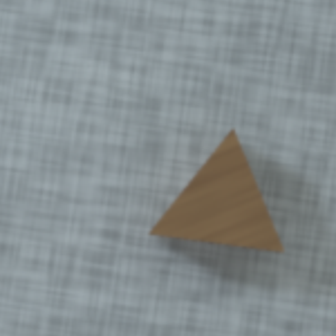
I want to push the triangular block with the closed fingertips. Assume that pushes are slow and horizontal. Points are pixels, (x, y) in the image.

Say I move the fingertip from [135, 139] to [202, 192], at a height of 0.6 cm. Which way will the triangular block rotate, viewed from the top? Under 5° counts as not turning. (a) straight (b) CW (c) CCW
a
